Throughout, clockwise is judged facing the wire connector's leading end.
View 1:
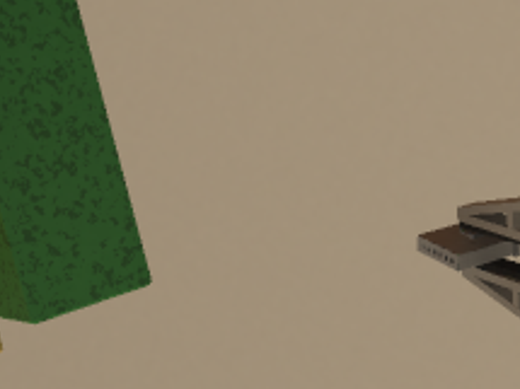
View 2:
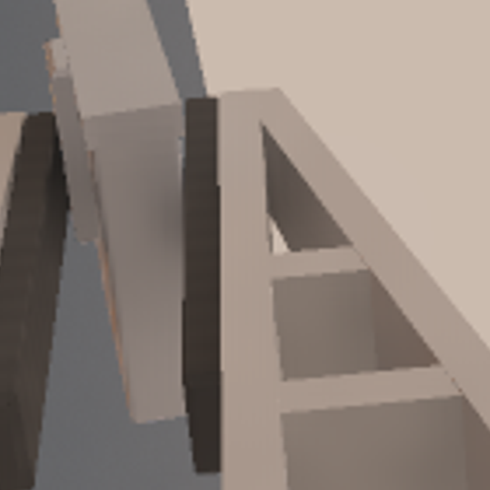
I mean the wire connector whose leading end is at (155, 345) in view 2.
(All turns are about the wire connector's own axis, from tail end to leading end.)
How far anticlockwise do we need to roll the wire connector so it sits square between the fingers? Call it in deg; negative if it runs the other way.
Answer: 8
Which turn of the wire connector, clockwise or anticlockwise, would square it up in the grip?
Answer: Anticlockwise
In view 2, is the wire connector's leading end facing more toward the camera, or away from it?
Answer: Away
